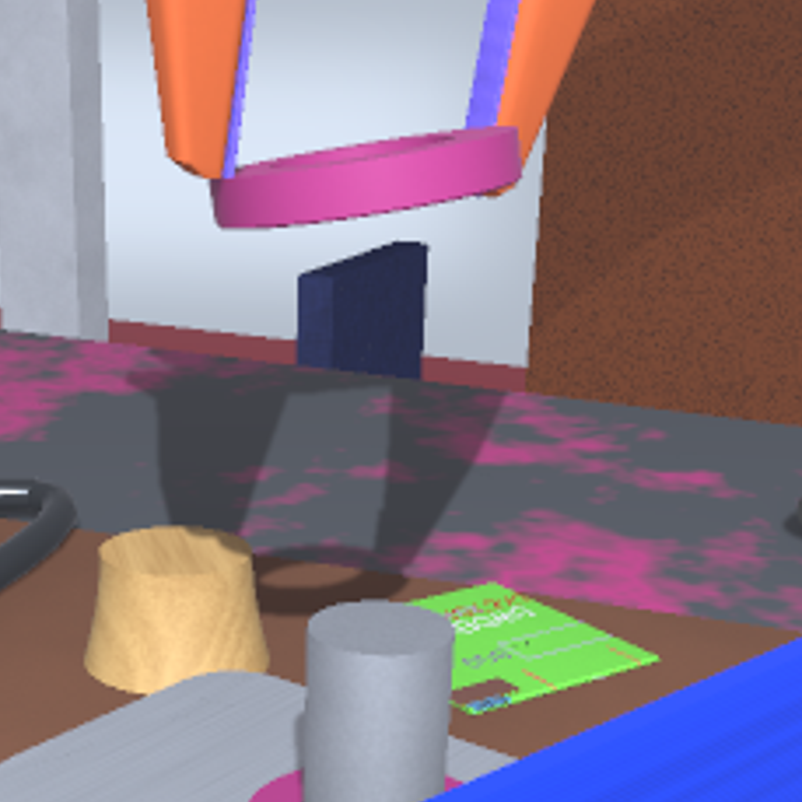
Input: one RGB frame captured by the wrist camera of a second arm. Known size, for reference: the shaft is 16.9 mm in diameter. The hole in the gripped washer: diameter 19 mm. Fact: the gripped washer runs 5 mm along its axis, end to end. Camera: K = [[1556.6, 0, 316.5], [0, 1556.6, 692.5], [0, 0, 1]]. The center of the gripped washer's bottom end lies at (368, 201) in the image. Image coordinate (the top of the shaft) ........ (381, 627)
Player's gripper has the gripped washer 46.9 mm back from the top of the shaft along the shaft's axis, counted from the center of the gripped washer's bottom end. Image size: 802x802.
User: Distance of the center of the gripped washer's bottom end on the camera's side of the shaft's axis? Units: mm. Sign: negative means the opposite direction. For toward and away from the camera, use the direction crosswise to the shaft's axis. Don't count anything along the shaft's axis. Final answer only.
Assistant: 1

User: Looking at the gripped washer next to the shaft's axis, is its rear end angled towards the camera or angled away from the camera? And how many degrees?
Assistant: 2° away

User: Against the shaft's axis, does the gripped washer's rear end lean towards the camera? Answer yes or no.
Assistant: No

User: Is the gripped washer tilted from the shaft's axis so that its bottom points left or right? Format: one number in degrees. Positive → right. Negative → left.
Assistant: 10

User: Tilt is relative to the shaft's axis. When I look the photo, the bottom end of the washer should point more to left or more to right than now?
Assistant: left

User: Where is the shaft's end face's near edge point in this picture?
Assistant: (380, 655)

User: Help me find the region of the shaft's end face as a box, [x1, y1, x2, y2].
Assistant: [307, 601, 454, 655]

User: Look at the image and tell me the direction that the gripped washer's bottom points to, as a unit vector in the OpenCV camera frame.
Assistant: [0.15, 0.92, 0.37]

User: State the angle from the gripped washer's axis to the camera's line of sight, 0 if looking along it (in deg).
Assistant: 85

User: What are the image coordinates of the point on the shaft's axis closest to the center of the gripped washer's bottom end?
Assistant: (400, 201)

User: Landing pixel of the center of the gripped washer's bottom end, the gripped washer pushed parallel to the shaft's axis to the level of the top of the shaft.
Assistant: (352, 630)
